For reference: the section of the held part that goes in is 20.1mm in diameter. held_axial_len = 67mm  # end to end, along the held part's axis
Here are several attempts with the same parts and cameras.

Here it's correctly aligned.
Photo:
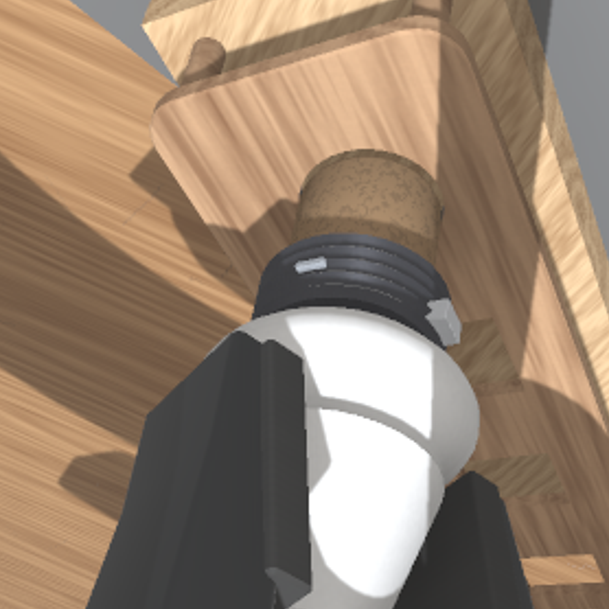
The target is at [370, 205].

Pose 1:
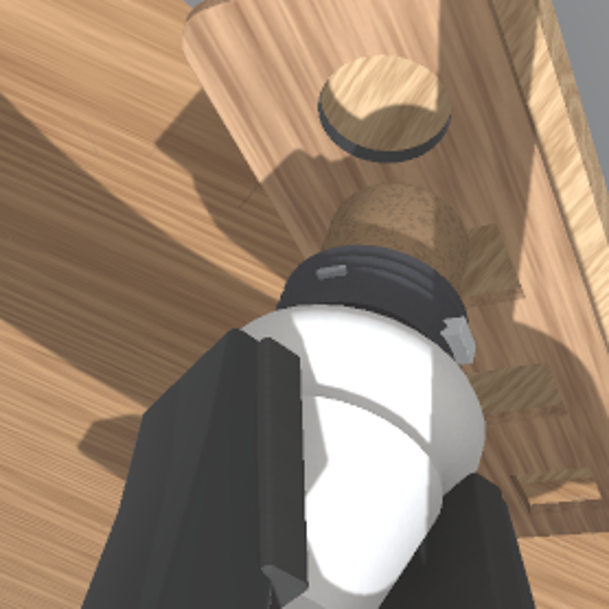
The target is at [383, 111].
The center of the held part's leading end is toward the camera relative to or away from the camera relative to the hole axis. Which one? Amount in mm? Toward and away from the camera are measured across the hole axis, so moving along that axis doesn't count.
Away, 1.4 mm

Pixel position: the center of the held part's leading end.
[399, 238]

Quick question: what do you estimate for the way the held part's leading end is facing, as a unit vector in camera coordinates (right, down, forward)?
[0.30, -0.78, 0.55]

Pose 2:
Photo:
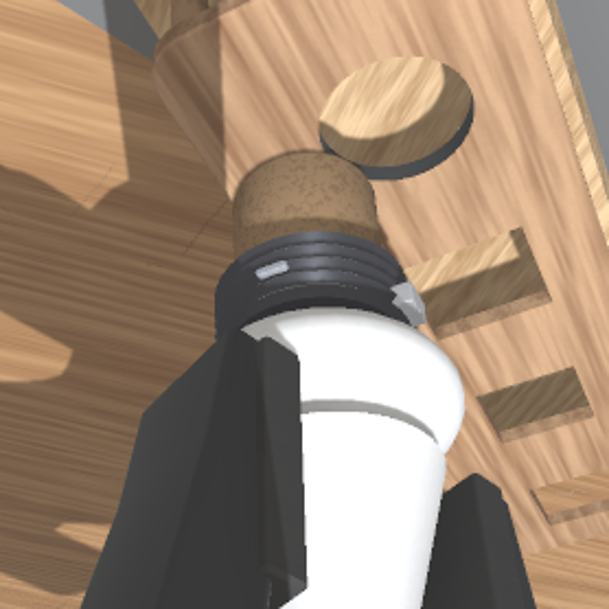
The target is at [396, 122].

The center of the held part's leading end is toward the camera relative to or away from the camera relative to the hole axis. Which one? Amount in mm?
Away, 10.6 mm

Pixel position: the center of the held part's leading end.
[303, 203]

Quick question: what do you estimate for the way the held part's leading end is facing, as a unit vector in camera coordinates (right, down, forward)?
[-0.02, -0.87, 0.49]

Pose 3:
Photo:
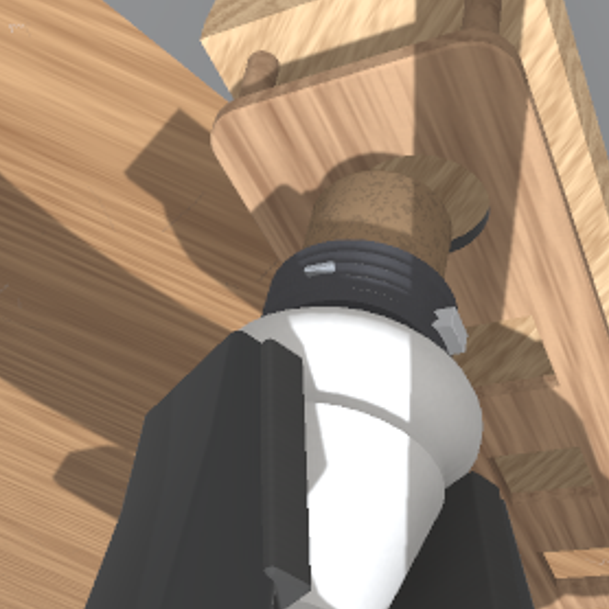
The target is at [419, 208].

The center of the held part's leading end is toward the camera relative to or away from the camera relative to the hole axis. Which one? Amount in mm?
Toward, 4.3 mm

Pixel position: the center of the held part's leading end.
[381, 223]

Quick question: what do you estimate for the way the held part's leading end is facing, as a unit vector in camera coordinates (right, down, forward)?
[0.23, -0.82, 0.53]

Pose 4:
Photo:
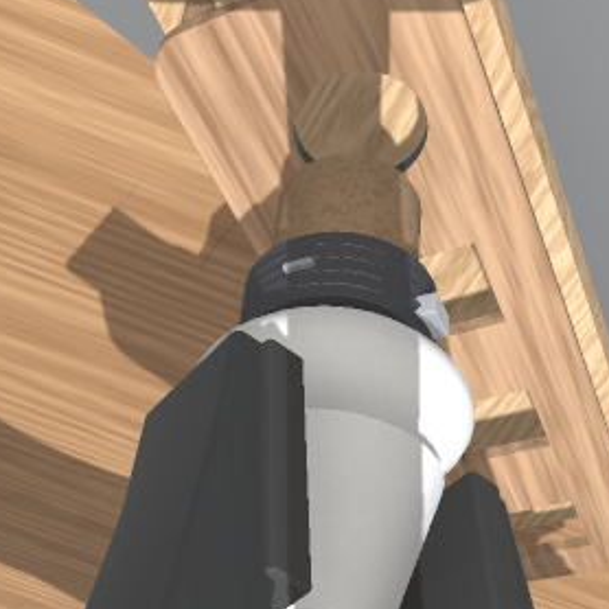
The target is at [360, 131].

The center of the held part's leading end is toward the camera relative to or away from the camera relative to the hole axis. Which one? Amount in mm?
Toward, 2.3 mm

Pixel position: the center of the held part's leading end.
[349, 206]

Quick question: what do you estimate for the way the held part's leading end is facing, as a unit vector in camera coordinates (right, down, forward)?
[0.13, -0.86, 0.49]

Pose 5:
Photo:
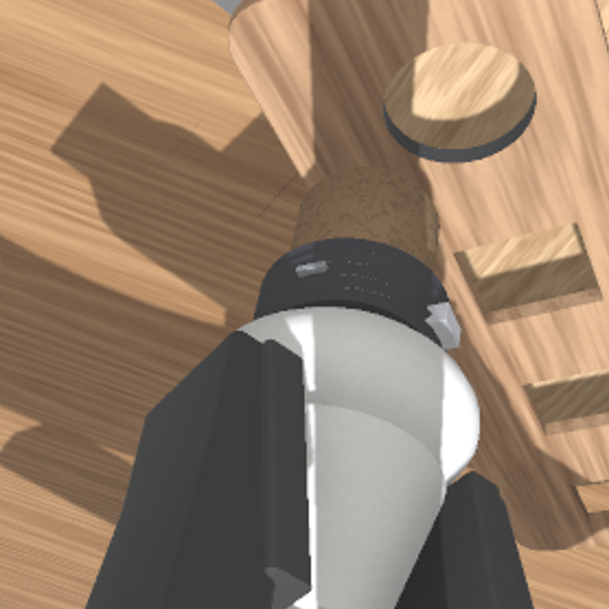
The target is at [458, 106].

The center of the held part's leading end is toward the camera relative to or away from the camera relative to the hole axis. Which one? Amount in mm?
Away, 11.7 mm

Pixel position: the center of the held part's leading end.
[369, 219]

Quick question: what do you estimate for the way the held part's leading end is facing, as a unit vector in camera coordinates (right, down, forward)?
[0.19, -0.83, 0.52]
